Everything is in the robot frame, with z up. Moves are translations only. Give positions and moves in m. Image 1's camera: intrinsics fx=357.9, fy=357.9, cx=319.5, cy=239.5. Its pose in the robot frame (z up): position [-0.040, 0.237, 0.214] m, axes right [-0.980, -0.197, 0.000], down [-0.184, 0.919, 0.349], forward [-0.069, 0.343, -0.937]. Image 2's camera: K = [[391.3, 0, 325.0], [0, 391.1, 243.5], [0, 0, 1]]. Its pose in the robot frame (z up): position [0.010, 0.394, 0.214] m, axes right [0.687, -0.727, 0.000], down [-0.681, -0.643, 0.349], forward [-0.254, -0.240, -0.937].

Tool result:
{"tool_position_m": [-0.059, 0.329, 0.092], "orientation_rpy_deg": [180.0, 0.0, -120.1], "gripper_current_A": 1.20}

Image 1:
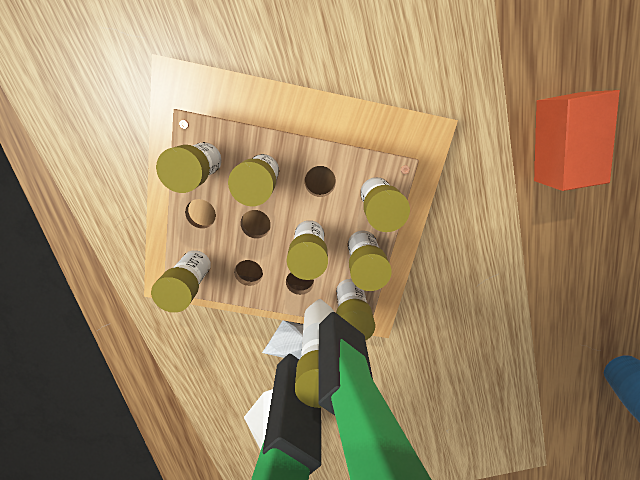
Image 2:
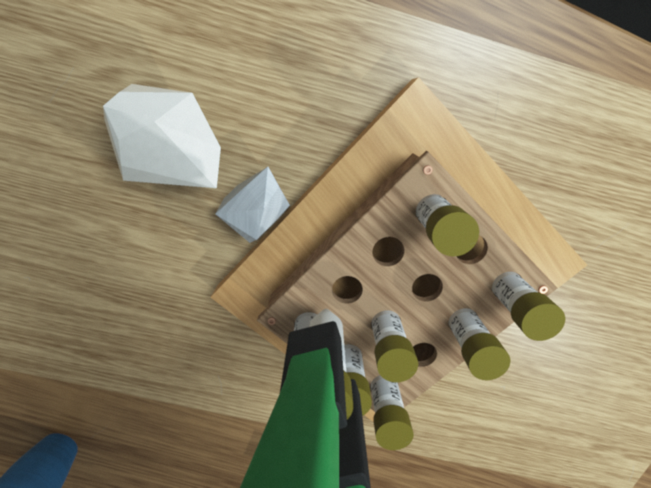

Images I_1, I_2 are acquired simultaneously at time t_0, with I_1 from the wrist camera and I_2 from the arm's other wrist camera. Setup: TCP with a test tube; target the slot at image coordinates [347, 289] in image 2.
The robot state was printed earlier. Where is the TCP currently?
[-0.059, 0.329, 0.092]
